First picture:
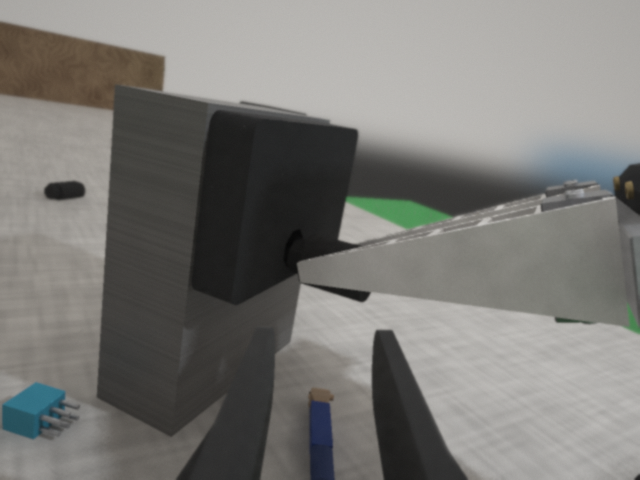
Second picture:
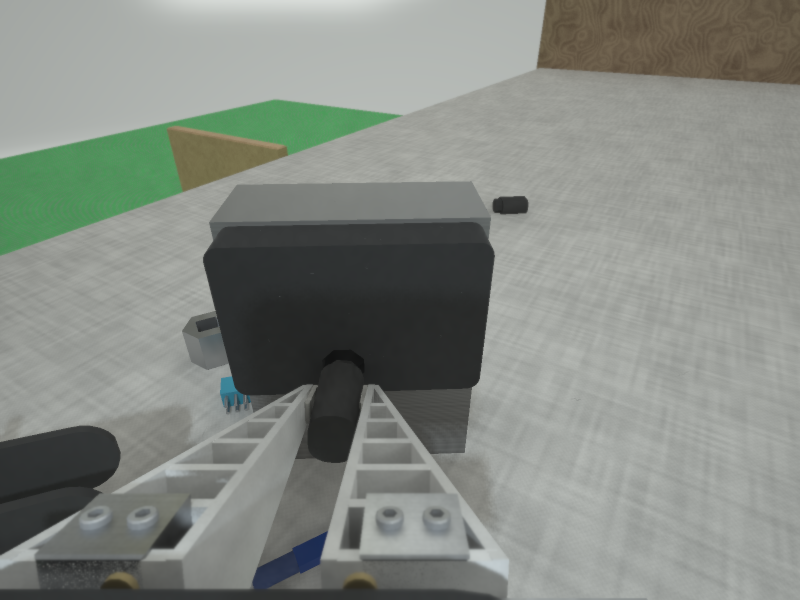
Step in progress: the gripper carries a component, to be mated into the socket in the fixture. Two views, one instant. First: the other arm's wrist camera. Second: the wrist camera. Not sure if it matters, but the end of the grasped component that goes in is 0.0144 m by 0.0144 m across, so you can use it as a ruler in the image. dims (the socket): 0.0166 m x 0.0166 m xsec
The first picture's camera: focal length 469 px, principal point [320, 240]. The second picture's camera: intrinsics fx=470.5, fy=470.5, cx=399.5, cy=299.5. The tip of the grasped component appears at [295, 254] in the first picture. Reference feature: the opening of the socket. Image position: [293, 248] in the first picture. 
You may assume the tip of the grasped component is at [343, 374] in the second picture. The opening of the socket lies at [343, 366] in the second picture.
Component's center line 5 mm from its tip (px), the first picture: [305, 257]
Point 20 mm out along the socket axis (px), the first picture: [334, 260]
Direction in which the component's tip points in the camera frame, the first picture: [-0.88, -0.24, 0.41]
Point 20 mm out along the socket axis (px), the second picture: [340, 402]
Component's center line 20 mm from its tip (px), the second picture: [337, 409]
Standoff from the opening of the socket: 1.7 mm
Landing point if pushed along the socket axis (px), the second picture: [343, 371]
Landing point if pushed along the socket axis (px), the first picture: [292, 253]

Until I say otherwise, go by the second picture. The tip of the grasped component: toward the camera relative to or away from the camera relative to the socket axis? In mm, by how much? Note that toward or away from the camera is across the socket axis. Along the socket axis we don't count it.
2.6 mm away

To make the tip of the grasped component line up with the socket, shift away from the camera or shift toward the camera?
Toward

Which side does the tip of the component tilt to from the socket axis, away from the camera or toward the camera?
Away

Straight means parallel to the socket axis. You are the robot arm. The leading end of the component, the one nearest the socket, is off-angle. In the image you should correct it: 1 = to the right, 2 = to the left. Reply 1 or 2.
2

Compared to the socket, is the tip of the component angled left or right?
Right.
